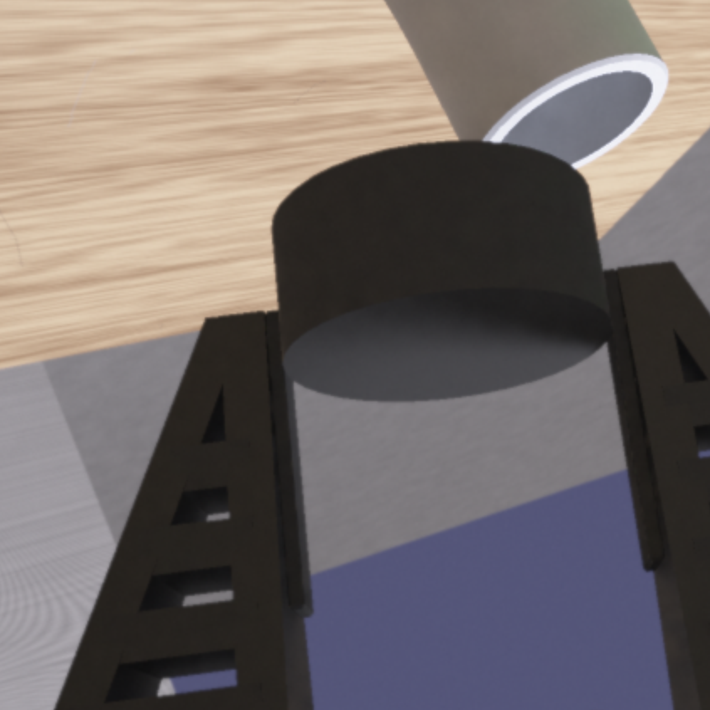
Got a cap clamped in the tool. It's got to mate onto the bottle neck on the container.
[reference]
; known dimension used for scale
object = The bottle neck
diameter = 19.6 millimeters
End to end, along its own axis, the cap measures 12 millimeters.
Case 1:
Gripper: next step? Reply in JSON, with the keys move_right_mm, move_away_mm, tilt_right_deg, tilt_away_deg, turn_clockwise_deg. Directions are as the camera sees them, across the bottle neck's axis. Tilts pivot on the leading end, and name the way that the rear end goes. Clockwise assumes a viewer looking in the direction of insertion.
{"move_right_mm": 14.1, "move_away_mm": 13.1, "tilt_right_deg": 18, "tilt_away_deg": 5, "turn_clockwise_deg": 0}
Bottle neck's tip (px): [573, 126]
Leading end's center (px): [432, 214]
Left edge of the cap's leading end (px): [282, 247]
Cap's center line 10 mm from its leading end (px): [447, 331]
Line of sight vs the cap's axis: 65.5°
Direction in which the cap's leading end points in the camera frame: [-0.13, -0.95, 0.30]
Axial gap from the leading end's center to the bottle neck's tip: 6.6 mm
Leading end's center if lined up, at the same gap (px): [606, 186]
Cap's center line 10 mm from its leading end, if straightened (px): [485, 320]
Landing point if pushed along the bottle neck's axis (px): [399, 148]
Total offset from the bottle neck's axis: 19.3 mm
